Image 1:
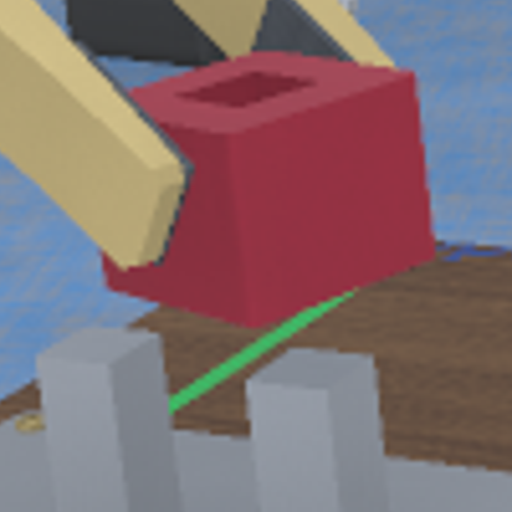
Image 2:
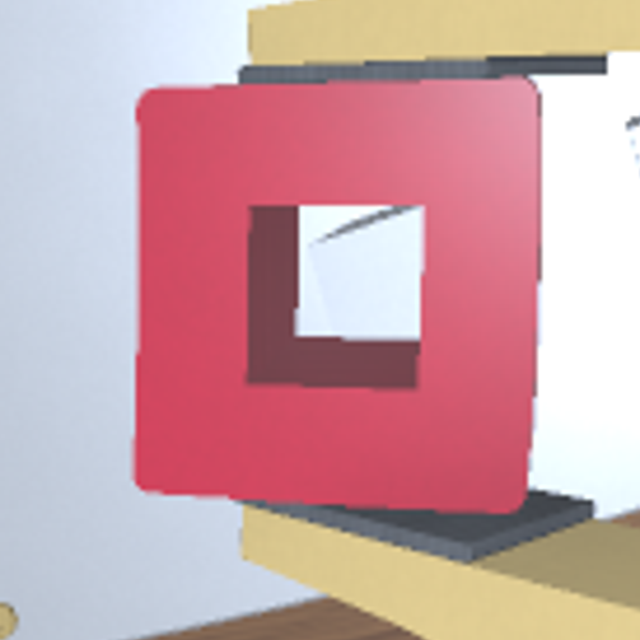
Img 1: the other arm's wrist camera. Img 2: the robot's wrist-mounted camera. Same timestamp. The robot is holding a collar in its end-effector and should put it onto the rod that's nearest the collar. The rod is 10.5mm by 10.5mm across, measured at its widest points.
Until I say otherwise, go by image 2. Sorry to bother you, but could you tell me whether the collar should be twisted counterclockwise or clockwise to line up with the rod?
Counterclockwise
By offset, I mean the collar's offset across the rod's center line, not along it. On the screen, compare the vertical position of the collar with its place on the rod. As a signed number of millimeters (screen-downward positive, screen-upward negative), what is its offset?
-3 mm
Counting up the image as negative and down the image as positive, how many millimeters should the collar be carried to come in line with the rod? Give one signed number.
+3 mm
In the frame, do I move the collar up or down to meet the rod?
down
